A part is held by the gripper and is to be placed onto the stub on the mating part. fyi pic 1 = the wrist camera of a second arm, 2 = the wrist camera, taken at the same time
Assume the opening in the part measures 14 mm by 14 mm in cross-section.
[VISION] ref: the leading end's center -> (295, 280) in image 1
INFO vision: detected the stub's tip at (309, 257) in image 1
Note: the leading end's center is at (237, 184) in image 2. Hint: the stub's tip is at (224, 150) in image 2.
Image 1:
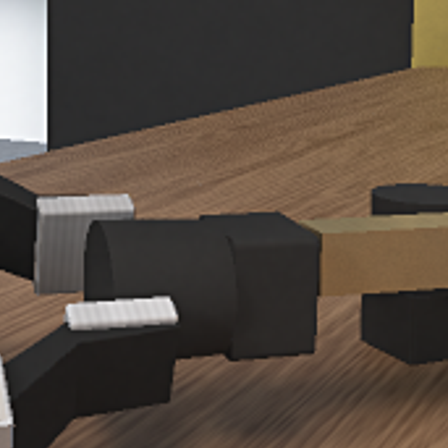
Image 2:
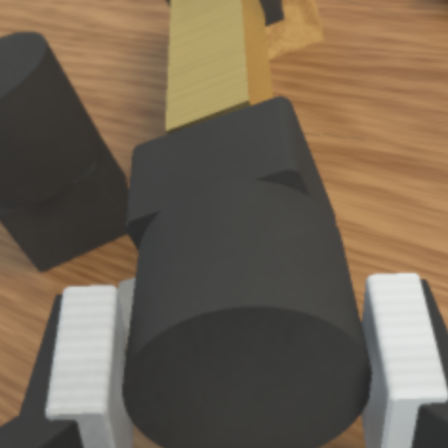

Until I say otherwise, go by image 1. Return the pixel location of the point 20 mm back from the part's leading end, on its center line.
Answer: (204, 286)
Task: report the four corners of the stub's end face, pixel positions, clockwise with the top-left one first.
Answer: (298, 220), (322, 233), (320, 297), (296, 280)
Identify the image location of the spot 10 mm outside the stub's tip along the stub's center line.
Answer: (264, 260)
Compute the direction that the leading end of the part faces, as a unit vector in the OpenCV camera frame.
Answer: [0.95, -0.02, 0.31]
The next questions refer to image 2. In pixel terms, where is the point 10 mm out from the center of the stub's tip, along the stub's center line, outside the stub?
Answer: (225, 190)
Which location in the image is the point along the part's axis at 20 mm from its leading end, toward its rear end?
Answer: (241, 272)
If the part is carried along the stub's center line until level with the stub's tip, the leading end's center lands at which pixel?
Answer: (236, 173)
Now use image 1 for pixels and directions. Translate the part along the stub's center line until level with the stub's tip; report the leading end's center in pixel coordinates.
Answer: (308, 279)
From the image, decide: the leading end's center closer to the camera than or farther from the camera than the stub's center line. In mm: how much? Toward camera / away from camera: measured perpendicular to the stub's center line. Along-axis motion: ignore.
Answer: 1.1 mm farther
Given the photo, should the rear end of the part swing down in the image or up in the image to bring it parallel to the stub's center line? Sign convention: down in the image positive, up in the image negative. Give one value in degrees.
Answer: 0
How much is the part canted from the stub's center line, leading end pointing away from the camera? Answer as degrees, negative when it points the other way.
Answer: 0
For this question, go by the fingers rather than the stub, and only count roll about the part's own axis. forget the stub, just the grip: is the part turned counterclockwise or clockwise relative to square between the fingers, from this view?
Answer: counterclockwise
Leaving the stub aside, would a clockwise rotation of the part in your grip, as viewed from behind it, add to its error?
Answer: No
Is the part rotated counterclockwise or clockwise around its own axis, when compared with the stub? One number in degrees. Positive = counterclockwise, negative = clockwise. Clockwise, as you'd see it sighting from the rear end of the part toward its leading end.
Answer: -1
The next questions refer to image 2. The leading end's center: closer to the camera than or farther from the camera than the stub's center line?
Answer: farther
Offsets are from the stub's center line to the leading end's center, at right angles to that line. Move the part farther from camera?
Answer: No
